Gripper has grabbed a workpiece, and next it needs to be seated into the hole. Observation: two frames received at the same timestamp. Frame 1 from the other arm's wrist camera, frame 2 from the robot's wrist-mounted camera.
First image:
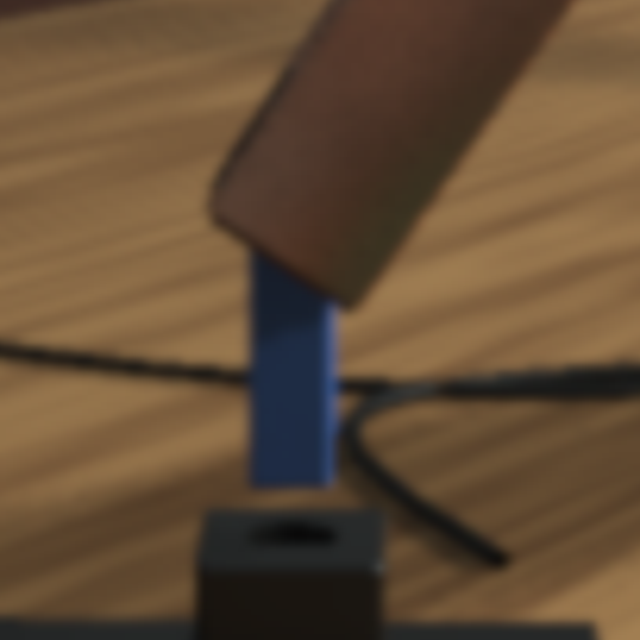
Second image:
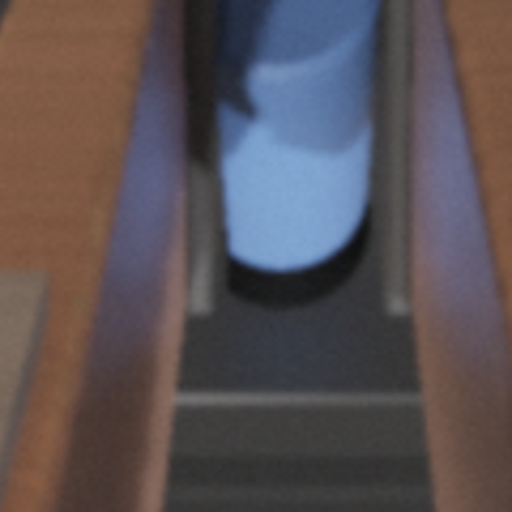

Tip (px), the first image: (289, 484)
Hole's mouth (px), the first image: (291, 536)
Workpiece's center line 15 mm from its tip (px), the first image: (290, 357)
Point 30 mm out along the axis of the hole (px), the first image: (293, 282)
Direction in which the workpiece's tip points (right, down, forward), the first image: [0.02, 0.89, 0.45]
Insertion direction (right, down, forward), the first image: [0.02, 0.90, 0.45]
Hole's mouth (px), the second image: (281, 220)
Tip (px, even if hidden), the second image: (281, 186)
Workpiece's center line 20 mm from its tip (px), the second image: (278, 78)
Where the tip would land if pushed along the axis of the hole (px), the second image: (281, 215)
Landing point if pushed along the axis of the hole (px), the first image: (289, 536)
